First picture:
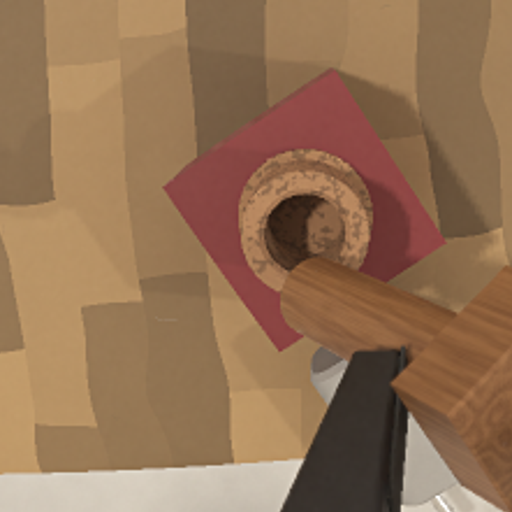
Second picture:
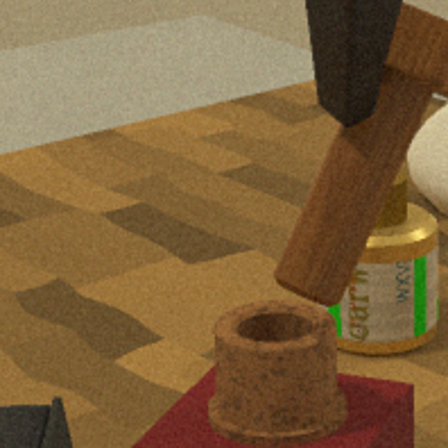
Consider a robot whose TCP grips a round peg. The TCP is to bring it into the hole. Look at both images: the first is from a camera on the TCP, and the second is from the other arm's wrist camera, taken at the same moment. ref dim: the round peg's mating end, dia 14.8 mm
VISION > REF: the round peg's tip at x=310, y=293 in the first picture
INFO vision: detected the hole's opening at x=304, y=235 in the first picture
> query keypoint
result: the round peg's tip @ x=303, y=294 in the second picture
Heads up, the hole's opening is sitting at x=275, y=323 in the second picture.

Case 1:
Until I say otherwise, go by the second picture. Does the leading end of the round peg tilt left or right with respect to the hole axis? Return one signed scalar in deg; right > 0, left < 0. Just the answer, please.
-26
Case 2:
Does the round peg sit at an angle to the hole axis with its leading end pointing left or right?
left
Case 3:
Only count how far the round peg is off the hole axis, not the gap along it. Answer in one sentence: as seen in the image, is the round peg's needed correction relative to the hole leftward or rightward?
Its needed correction is leftward.
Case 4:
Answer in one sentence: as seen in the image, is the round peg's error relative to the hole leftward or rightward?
Its error is rightward.
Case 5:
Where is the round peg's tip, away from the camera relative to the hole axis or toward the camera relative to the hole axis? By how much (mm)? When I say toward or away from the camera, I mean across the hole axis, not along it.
toward, 7.0 mm
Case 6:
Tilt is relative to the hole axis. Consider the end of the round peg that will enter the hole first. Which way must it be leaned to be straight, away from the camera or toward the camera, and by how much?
Away from the camera, 17°
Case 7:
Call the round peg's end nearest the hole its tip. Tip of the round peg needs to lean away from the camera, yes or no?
Yes
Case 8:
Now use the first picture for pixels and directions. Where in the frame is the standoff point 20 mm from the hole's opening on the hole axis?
x=304, y=260
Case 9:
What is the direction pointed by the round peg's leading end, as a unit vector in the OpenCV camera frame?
[-0.64, -0.19, 0.74]
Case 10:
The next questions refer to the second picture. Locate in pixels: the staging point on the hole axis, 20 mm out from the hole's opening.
x=272, y=232
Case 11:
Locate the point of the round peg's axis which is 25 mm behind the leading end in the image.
x=354, y=180
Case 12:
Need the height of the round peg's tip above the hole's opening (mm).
9.1 mm
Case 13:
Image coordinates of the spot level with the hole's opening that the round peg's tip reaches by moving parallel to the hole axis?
x=304, y=336
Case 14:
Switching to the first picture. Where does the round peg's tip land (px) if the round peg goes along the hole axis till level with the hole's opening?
x=310, y=281
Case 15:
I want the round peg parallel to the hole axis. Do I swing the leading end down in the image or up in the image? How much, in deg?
down, 2 deg
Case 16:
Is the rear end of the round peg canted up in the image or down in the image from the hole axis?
down
